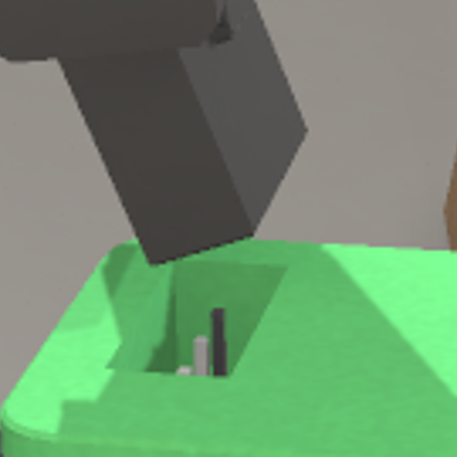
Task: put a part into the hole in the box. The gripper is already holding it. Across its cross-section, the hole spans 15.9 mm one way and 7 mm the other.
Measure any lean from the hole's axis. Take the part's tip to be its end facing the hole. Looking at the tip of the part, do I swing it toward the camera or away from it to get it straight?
Away
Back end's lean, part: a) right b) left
b
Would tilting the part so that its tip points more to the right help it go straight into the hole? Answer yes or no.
no
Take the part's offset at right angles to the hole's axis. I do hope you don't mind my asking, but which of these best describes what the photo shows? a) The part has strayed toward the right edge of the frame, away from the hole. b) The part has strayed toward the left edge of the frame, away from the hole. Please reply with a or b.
a
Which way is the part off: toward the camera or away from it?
Away from the camera, 9 mm.
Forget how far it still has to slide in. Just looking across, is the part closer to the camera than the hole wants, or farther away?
farther away
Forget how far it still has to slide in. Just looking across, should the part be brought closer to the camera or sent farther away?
closer
